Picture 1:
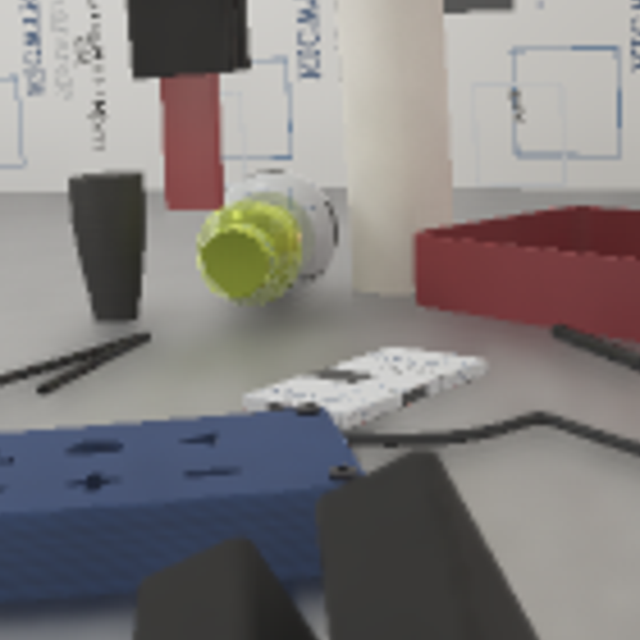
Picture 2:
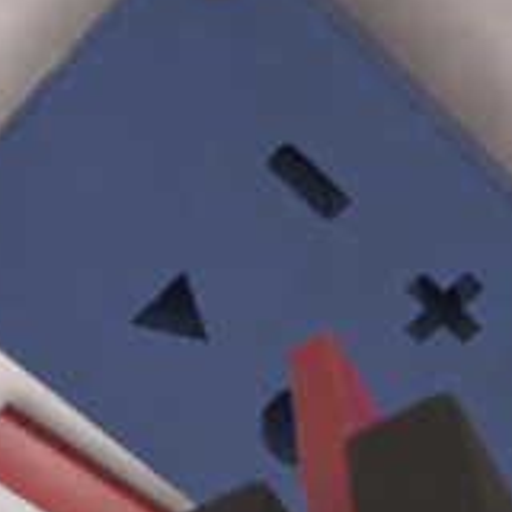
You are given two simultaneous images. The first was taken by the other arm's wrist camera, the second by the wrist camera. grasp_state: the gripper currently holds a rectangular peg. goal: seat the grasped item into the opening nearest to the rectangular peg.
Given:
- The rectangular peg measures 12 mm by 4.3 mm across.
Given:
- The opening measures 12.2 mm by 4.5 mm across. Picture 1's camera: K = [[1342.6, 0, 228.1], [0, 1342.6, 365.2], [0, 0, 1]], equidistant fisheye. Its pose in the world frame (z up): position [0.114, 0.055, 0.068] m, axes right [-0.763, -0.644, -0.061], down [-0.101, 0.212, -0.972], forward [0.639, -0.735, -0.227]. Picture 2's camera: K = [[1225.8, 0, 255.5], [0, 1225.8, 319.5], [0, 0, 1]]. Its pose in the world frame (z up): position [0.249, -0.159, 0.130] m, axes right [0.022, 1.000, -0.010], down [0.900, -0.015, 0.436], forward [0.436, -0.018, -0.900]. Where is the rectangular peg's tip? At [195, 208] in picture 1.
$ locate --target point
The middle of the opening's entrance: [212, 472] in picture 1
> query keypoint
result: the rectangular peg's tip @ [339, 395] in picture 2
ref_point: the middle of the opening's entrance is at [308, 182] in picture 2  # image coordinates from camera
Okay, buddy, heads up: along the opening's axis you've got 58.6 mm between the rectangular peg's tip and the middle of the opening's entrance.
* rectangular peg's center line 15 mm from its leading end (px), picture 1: [192, 137]
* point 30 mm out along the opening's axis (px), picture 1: [203, 339]
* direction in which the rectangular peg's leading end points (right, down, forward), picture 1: [0.04, 0.96, 0.28]
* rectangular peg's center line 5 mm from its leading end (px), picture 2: [344, 422]
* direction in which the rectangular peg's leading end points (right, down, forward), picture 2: [-0.02, -0.38, 0.92]
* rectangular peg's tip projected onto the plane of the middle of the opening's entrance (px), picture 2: [316, 174]
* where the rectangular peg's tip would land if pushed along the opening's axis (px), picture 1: [213, 474]
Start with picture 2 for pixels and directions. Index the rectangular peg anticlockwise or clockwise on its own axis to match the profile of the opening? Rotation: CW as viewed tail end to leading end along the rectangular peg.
anticlockwise
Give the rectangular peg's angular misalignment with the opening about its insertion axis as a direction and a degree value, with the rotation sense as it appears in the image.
clockwise 17 deg
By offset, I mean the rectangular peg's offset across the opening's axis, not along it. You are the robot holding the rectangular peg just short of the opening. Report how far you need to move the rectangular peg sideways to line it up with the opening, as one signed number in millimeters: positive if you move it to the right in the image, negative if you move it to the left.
-1.1 mm
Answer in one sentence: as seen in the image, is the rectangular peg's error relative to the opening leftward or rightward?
Its error is rightward.
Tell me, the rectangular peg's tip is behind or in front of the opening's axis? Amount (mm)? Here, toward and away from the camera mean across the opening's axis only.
1.0 mm in front
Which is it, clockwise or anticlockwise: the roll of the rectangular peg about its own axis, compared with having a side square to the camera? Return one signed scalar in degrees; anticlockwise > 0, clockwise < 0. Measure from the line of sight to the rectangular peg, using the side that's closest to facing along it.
+19
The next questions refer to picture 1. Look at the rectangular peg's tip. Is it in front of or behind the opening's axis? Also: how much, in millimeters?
1.5 mm in front
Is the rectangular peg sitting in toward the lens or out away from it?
in
